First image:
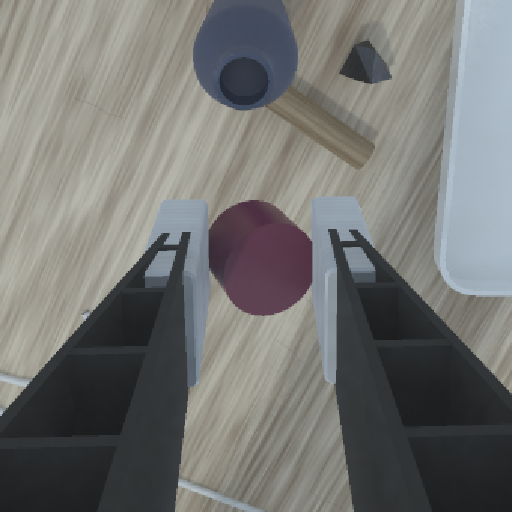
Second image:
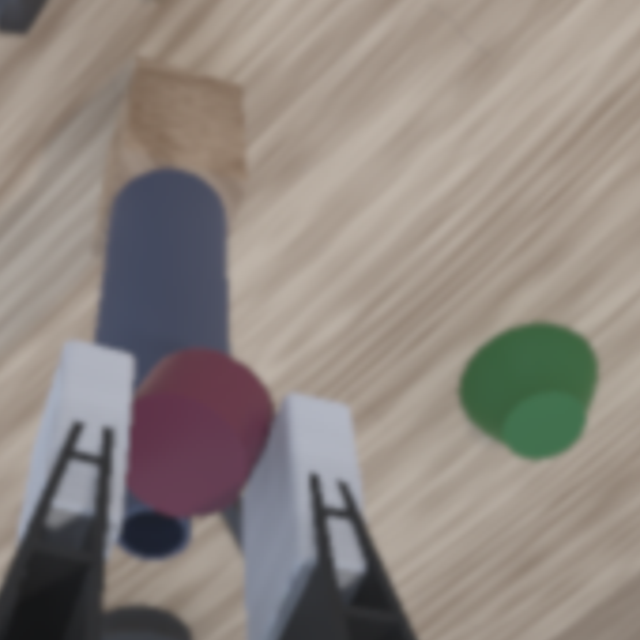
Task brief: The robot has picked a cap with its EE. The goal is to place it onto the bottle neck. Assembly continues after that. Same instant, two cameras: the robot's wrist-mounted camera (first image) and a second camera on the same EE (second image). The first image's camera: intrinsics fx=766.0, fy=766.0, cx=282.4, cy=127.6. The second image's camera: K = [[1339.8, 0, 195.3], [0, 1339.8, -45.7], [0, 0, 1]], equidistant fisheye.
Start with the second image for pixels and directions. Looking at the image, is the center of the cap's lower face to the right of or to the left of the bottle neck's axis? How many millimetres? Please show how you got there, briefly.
Leading end at (210, 408), bottle neck at (152, 533)
Gap along the axis ≈ 8.6 mm
Pushed straight on, it lands at (209, 373)
Its miss has a component of 53.4 px to the right
Scale that way ≈ 6.69 px/mm
Offset = 53.4 / 6.69 = 8.0 mm
=> 8.0 mm right
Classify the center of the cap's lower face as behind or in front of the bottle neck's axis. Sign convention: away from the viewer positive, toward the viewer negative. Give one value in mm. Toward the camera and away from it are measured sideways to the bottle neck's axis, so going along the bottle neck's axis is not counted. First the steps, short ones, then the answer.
Leading end at (210, 408), bottle neck at (152, 533)
Gap along the axis ≈ 8.6 mm
Pushed straight on, it lands at (209, 373)
Its miss has a component of 161.5 px toward the viewer
Scale that way ≈ 5.09 px/mm
Offset = 161.5 / 5.09 = 31.7 mm
=> -31.7
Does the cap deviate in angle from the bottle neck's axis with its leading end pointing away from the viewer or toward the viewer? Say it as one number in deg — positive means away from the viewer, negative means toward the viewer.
+6
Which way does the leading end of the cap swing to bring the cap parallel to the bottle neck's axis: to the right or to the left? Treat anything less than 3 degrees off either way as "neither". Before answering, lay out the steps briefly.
Leading end at (210, 408)
10 mm back along its center line: (185, 444)
If it were straight, that would be at (210, 453)
The difference has a component of 24.7 px to the left
At about 7.59 px/mm, that's 24.7 / 7.59 = 3.3 mm
Its rear end leans asin(3.3 / 10) = 19° that way, so its leading end points to the right
=> Left
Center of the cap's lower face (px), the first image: (248, 243)
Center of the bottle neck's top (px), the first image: (243, 81)
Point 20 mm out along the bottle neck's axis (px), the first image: (242, 104)
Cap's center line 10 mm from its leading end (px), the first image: (265, 262)
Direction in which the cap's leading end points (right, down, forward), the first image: [-0.37, -0.25, 0.89]
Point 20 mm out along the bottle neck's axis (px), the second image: (147, 623)
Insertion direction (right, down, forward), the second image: [0.01, -0.30, 0.96]
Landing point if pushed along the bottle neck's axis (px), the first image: (248, 227)
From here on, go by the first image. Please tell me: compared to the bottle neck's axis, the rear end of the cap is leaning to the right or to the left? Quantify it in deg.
20 degrees right
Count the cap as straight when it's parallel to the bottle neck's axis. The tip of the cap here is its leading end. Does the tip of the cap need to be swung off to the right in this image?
Yes.
